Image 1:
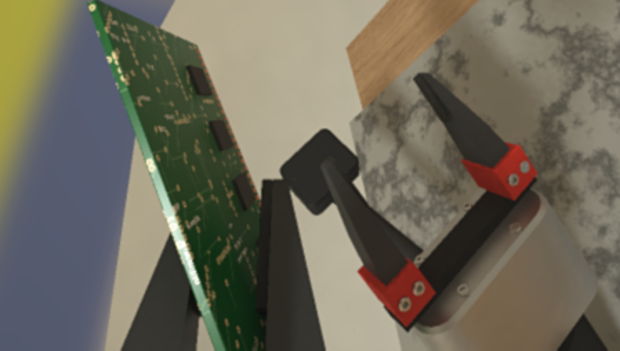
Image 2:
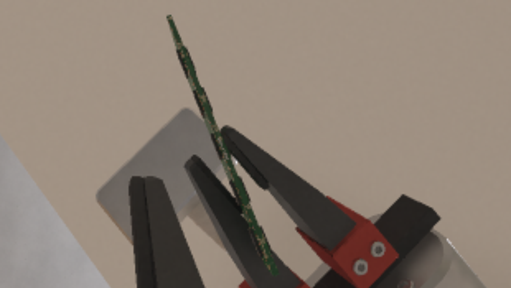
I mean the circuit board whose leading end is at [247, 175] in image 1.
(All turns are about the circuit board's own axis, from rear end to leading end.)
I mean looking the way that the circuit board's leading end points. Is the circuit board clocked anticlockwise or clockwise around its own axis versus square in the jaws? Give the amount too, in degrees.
anticlockwise, 23°
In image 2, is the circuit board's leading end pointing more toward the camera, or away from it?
toward
